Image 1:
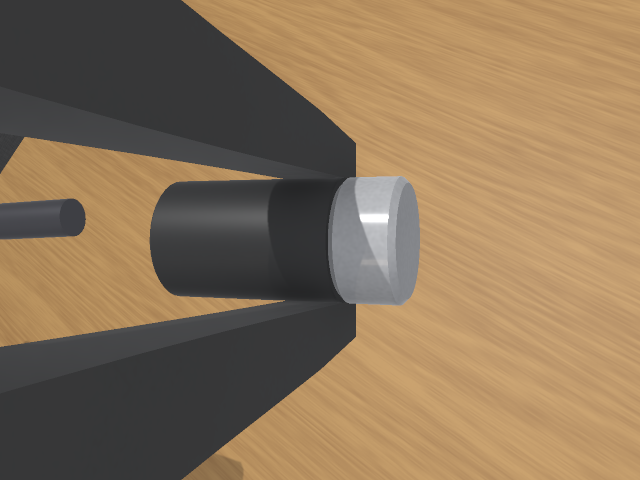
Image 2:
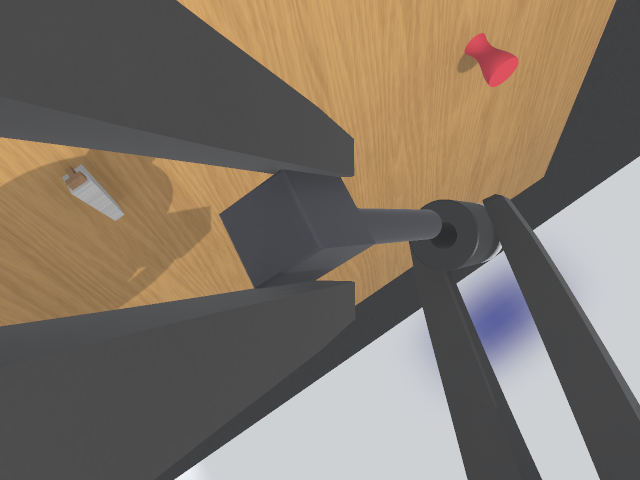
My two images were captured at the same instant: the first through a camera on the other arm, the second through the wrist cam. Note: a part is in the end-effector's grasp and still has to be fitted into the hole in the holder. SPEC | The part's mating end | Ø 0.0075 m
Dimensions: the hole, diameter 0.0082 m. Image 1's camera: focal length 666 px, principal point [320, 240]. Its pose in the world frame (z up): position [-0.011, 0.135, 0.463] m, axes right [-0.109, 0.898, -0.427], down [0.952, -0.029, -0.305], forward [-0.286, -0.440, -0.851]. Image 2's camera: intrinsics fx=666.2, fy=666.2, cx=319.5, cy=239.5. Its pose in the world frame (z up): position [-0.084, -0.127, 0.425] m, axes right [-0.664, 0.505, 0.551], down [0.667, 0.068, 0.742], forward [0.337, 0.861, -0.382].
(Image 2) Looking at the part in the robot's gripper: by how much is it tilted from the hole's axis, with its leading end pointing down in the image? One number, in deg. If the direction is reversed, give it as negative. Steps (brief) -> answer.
Leading end at [427, 224]
50 mm back along its center line: [340, 227]
If it were straight, that would be at [350, 224]
The difference has a component of 3.0 px down in the image
At about 5.32 px/mm, that's 3.0 / 5.32 = 0.6 mm
Its rear end leans asin(0.6 / 50) = 1° that way, so its leading end points up in the image
So: -1
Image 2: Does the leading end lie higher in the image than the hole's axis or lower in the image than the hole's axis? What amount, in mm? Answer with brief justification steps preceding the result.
Leading end at [427, 224], hole at [443, 235]
Gap along the axis ≈ 25.7 mm
Pushed straight in, it lands at [453, 224]
Its miss has a component of 11.1 px up in the image
Scale that way ≈ 3.44 px/mm
Offset = 11.1 / 3.44 = 3.2 mm
So: 3.2 mm higher
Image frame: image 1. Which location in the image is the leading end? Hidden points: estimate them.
[73, 217]
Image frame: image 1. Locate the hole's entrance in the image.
[181, 238]
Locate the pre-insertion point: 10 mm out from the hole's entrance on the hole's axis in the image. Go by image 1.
[134, 238]
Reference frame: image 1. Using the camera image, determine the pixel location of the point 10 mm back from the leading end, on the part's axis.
[33, 219]
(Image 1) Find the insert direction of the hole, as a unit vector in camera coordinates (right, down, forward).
[0.94, 0.01, -0.33]
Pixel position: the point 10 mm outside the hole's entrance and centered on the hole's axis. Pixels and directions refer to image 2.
[433, 235]
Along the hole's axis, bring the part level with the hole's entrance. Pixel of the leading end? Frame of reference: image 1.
[186, 217]
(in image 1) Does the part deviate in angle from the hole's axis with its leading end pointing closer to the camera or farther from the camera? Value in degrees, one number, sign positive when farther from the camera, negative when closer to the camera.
0
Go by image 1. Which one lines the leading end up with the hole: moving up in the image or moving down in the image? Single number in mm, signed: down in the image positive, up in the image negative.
4.0
